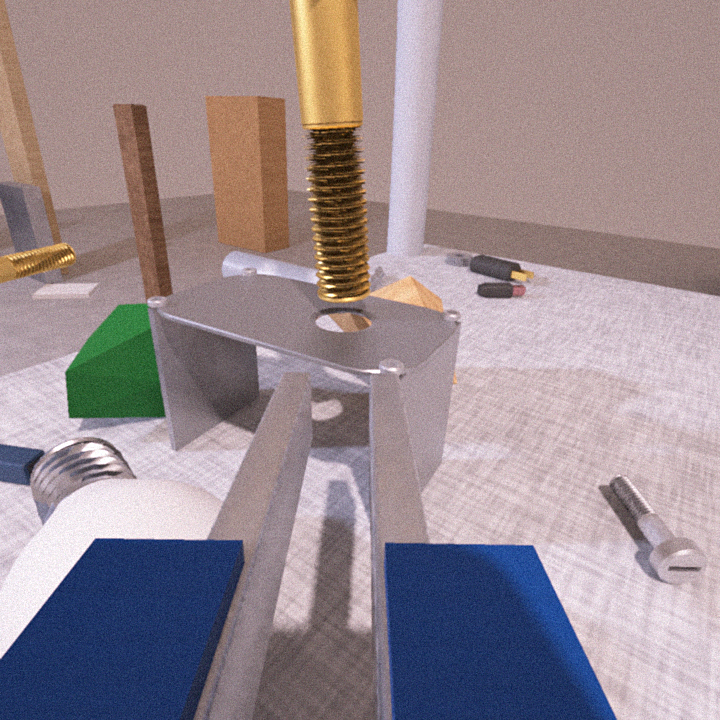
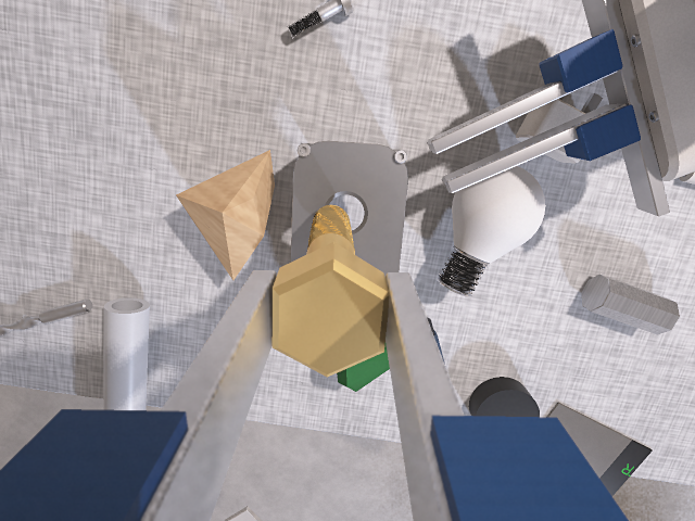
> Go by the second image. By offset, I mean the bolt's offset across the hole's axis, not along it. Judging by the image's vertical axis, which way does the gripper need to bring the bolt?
Up
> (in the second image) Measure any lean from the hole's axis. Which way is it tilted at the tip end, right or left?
left
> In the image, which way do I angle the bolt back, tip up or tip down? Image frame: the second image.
Tip down
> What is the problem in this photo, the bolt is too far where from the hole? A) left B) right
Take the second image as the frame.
A
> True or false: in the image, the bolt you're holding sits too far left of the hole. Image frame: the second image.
True
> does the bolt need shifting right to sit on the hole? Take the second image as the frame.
yes
